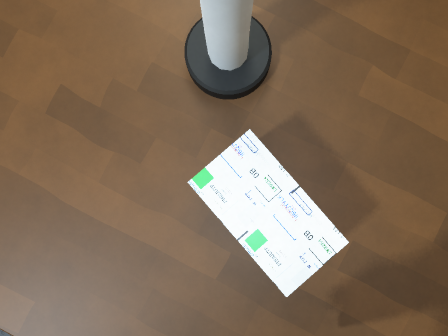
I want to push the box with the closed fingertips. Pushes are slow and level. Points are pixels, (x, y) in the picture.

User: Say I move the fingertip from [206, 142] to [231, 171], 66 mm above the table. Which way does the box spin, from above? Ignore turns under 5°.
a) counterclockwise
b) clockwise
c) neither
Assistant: c
